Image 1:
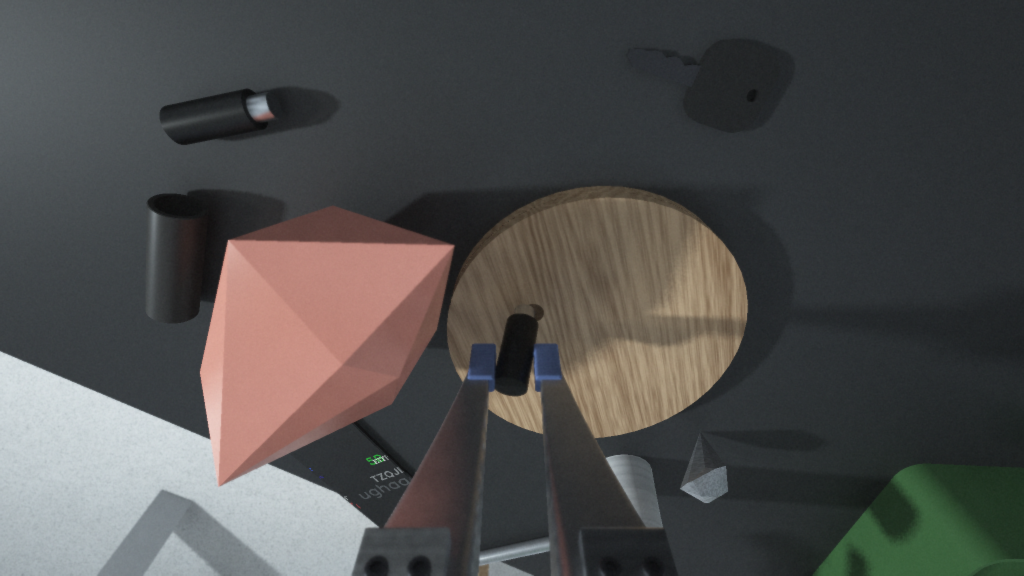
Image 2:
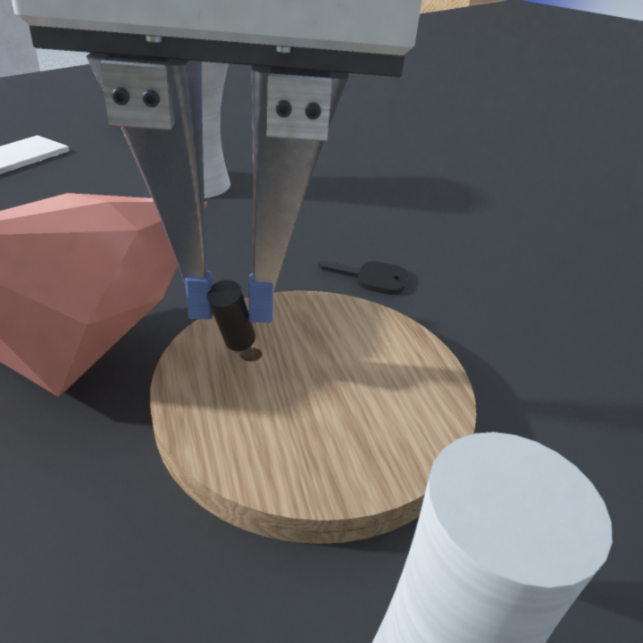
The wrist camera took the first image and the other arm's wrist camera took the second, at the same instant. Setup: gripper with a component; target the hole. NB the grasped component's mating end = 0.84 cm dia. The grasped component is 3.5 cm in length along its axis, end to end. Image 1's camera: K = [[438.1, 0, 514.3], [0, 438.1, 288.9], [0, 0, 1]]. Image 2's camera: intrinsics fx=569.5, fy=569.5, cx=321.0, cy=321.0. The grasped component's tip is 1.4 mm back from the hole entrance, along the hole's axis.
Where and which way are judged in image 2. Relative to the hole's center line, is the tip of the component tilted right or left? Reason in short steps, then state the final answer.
Tip at [243, 347]
30 mm back along its center line: [226, 301]
If it were straight, that would be at [243, 286]
The difference has a component of 15.9 px left
At about 2.72 px/mm, that's 15.9 / 2.72 = 5.8 mm
Its rear end leans asin(5.8 / 30) = 11° that way, so its tip points right
Final answer: right
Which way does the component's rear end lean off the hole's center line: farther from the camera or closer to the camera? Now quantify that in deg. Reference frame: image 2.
closer, 15 degrees
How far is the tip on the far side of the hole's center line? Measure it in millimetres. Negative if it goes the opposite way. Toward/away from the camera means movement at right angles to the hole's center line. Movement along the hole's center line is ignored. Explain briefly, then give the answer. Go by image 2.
Image 2: tip at [243, 347], hole at [251, 354]
Image 1: tip at [525, 310], hole at [532, 313]
Let g be the gap along the axis, d the offset away from image 2's camera, and s the offset to the right in image 2
s ≈ -3.0 mm
In image 2 it looks 2.7 mm out along the axis: 0.76 g + 0.65 d + 0.01 s = 2.7
In image 1 it looks -1.2 mm out along the axis: 0.57 g - 0.82 d - 0.02 s = -1.2
Solving: g = 1.4 mm, d = 2.5 mm
Final answer: 2.5
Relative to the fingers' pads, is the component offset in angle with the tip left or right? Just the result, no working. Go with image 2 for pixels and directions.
right
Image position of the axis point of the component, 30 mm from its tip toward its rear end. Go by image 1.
[512, 375]
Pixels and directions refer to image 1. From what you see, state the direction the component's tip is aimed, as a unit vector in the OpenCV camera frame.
[0.17, -0.73, 0.66]
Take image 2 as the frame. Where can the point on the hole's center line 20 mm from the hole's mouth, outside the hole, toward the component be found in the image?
[251, 314]
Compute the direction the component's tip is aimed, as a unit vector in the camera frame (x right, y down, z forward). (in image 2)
[0.09, 0.60, 0.80]
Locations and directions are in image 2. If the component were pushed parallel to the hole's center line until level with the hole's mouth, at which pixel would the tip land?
[243, 350]
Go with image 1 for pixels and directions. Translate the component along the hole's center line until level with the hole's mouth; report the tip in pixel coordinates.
[525, 308]
